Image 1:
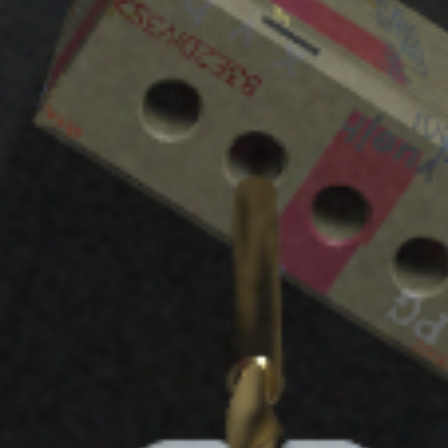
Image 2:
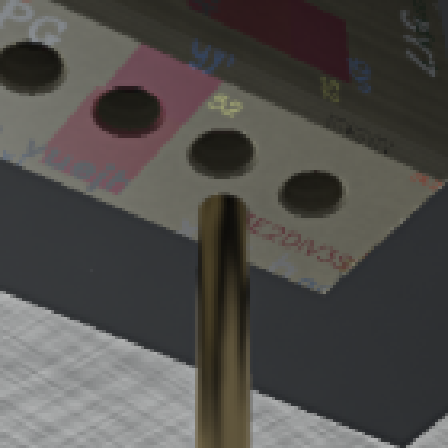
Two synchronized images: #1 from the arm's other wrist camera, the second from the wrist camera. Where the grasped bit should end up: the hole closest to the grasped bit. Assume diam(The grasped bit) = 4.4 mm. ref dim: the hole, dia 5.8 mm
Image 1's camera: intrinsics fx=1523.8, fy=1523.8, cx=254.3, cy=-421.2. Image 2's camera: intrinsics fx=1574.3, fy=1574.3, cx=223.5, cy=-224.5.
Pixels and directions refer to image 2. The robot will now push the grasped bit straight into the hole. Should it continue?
Yes. It's lined up and straight, so slide it straight in.
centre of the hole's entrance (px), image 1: (255, 162)
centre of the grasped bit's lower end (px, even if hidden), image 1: (255, 194)
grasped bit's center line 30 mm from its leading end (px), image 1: (255, 390)
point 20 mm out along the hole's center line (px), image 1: (255, 272)
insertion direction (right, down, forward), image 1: [0.00, -0.10, 0.99]
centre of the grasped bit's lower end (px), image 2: (223, 206)
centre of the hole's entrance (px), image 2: (223, 154)
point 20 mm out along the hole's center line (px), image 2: (222, 342)
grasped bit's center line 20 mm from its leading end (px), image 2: (223, 409)
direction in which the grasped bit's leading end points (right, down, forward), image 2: [0.00, -0.57, 0.82]
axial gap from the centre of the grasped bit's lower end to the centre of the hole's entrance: 6 mm
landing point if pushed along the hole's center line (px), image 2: (223, 153)
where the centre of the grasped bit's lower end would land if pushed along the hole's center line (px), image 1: (255, 164)
